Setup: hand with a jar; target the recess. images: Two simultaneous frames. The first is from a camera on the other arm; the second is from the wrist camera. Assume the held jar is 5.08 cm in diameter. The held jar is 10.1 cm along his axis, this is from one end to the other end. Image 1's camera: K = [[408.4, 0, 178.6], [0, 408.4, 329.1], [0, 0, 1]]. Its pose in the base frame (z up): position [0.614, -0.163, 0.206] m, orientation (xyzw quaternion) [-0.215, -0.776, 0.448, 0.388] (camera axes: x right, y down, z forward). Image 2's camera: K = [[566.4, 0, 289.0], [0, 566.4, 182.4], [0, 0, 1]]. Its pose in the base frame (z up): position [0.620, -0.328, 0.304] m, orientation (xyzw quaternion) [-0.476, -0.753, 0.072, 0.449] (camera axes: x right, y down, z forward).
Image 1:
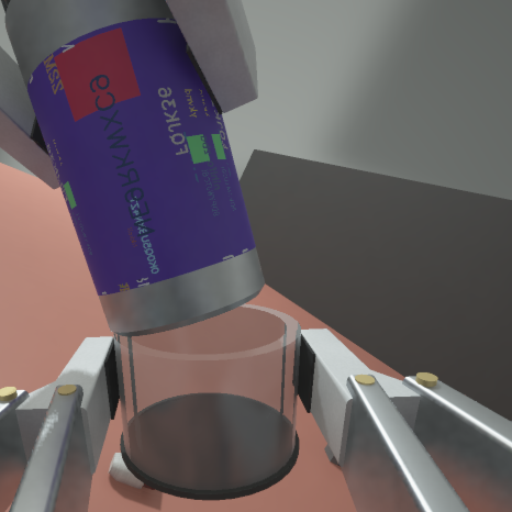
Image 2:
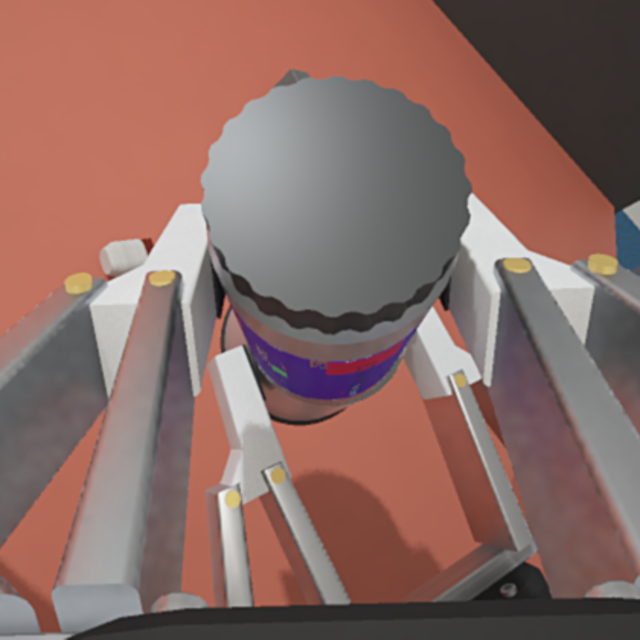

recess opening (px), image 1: (205, 325)
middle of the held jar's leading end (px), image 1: (187, 310)
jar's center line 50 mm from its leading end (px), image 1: (139, 149)
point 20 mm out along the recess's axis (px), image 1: (204, 265)
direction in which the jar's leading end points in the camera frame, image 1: [0.29, 0.94, 0.20]
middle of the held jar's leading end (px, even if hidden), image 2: (323, 325)
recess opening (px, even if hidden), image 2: (327, 313)
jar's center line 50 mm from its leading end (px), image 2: (327, 276)
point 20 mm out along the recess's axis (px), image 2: (345, 295)
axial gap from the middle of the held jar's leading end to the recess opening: 6.6 mm
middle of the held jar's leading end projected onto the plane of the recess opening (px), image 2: (318, 330)
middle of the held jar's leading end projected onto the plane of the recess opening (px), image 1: (188, 329)
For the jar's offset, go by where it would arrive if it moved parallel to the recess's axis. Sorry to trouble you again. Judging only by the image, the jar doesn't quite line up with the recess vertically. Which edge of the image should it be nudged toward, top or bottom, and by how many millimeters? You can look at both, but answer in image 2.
Top, 6.2 mm
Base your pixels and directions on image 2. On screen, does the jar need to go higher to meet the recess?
Yes
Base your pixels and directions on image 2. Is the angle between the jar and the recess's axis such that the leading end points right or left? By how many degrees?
right, 16 deg
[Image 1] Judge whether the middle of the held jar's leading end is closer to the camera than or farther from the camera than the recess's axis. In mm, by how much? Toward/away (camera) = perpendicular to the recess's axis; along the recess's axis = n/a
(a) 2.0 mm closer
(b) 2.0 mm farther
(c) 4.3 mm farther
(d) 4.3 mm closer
d
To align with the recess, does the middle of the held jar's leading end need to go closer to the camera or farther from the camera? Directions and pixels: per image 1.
farther
